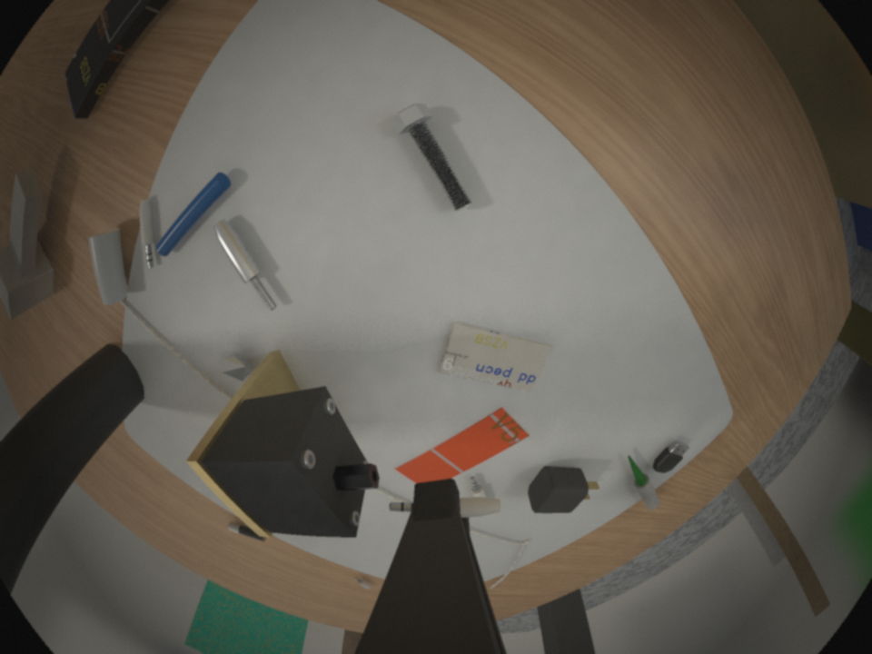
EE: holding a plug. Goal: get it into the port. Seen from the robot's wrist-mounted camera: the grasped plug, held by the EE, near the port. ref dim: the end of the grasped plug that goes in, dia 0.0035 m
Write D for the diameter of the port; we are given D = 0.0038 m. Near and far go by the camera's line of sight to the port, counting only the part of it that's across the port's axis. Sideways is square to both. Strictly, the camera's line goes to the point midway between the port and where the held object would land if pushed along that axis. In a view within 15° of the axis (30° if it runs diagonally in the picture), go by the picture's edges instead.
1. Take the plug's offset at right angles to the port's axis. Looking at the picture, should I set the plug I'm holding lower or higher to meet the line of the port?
higher

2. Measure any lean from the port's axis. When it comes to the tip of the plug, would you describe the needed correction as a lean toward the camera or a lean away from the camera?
Away

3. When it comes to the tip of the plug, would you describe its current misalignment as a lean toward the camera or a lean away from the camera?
Toward

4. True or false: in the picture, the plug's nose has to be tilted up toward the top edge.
False

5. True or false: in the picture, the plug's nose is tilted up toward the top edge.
True

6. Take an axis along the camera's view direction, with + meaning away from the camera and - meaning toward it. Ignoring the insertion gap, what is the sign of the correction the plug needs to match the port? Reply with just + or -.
-

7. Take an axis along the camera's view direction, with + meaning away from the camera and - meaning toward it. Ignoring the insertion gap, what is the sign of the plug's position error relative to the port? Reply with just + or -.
+
